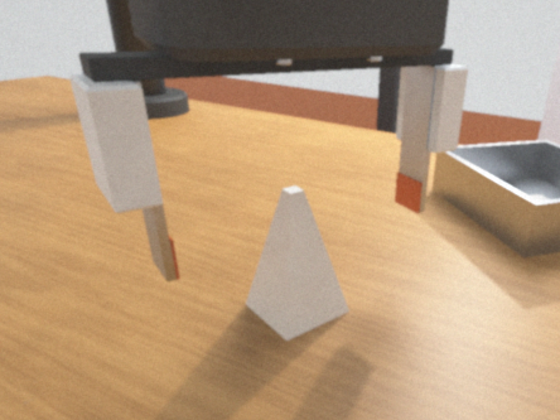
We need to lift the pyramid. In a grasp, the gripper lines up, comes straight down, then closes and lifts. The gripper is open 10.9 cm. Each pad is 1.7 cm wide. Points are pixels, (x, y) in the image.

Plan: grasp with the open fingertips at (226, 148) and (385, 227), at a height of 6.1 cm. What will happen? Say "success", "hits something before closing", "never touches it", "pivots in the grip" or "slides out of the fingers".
never touches it
